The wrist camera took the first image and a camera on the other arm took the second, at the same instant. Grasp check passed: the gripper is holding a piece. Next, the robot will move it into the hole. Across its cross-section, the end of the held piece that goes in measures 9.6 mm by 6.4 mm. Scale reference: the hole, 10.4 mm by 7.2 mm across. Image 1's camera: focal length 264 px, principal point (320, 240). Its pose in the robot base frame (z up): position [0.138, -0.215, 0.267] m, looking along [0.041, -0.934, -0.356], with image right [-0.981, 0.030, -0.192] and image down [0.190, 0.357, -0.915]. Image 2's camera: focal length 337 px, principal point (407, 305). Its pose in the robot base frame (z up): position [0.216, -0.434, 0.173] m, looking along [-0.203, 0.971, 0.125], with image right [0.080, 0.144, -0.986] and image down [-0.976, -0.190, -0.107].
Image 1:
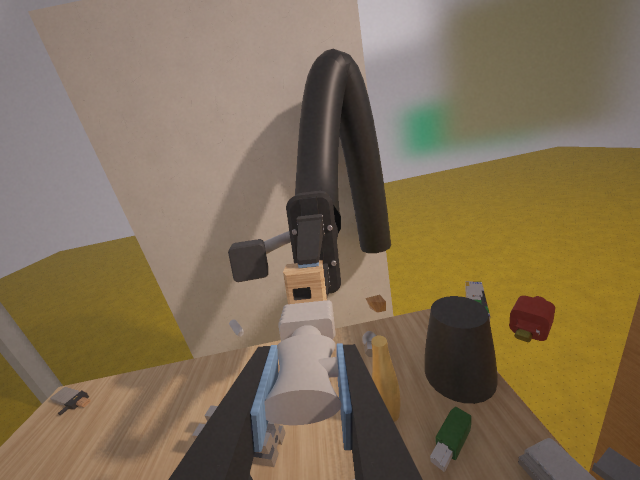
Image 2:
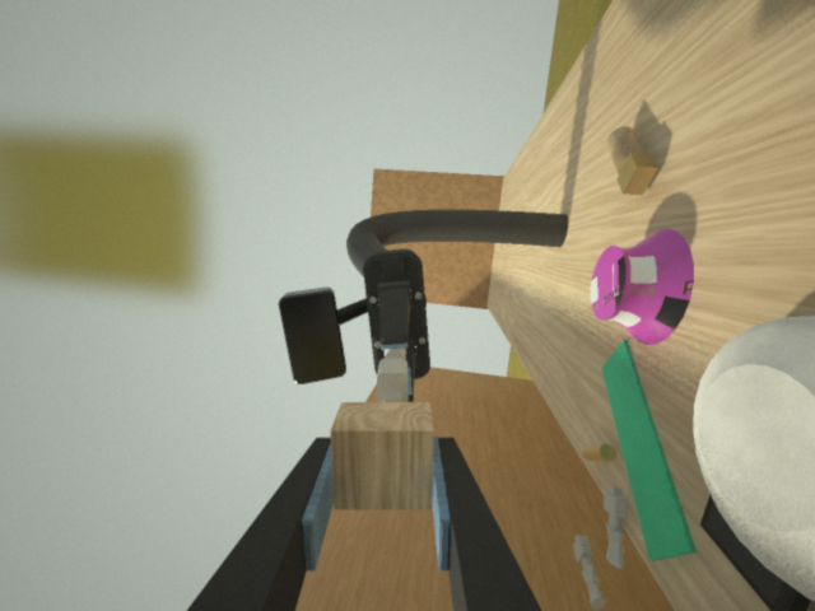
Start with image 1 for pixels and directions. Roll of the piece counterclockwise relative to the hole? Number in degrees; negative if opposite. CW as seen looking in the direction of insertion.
0
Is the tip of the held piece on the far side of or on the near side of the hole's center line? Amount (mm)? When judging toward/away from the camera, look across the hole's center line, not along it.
Near side, 1 mm
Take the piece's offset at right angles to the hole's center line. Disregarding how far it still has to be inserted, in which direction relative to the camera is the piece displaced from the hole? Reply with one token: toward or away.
toward
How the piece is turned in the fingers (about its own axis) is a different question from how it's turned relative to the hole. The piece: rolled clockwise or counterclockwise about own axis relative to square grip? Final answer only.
Counterclockwise
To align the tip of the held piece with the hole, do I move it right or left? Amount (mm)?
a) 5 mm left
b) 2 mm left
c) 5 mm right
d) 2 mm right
a
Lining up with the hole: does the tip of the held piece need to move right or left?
Left
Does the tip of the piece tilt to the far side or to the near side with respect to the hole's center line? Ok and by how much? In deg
Far side, 1°
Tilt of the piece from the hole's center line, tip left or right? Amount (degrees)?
0°
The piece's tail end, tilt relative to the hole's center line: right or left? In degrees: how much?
0°
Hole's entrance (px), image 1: (302, 293)
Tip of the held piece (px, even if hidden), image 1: (309, 307)
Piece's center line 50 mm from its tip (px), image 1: (302, 379)
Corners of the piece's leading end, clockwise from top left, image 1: (299, 303), (317, 301), (318, 312), (300, 314)
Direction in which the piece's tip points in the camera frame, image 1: [0.00, -0.20, 0.98]
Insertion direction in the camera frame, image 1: [0.00, -0.22, 0.98]
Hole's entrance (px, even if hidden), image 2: (389, 428)
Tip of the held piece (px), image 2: (392, 411)
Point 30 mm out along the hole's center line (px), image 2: (393, 384)
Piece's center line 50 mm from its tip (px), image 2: (394, 359)
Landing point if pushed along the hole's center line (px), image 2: (389, 442)
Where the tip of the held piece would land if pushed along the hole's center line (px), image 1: (310, 292)
